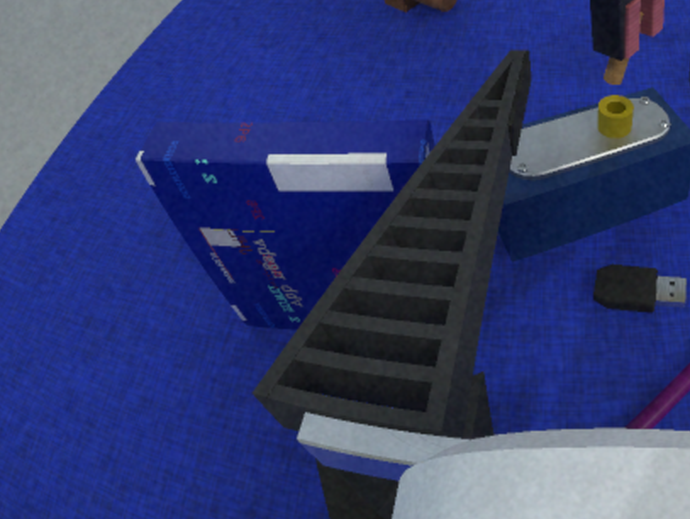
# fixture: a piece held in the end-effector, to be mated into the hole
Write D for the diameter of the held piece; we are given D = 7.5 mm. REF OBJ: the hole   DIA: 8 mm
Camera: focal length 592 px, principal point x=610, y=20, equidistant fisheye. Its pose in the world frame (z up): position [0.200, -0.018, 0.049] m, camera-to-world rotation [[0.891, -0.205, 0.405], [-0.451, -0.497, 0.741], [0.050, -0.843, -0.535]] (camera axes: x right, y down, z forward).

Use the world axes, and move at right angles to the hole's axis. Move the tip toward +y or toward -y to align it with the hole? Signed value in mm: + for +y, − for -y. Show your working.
Move to the right ≈ 2.2 mm, along [0.87, -0.50, 0.00]
Move away from the viewer ≈ -1.6 mm, along [0.50, 0.87, 0.00]
y: 2.2 × -0.5 + -1.6 × 0.87 = -2.5 mm
Final answer: -2.5
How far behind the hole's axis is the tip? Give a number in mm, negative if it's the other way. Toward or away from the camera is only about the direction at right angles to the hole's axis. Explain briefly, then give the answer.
Tip at x=612, y=80, hole at x=616, y=106
Gap along the axis ≈ 12.2 mm
Pushed straight in, it lands at x=610, y=103
Its miss has a component of 2.5 px away from the viewer
Scale that way ≈ 1.59 px/mm
Offset = 2.5 / 1.59 = 1.6 mm
Final answer: +1.6
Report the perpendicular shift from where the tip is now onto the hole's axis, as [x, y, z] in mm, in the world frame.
[1.1, -2.4, 0.0]
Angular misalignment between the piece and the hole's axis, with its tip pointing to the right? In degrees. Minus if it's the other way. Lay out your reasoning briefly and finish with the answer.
Tip at x=612, y=80
10 mm back along its center line: x=619, y=58
If it were straight, that would be at x=613, y=59
The difference has a component of 5.3 px to the right
At about 2.58 px/mm, that's 5.3 / 2.58 = 2.1 mm
Its upper end leans asin(2.1 / 10) = 12° that way, so its tip points to the left
Final answer: -12
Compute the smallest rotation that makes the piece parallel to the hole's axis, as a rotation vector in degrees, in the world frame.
[3, -15, 0]
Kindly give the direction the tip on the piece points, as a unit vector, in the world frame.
[-0.27, -0.05, -0.96]
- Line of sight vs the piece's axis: 63°
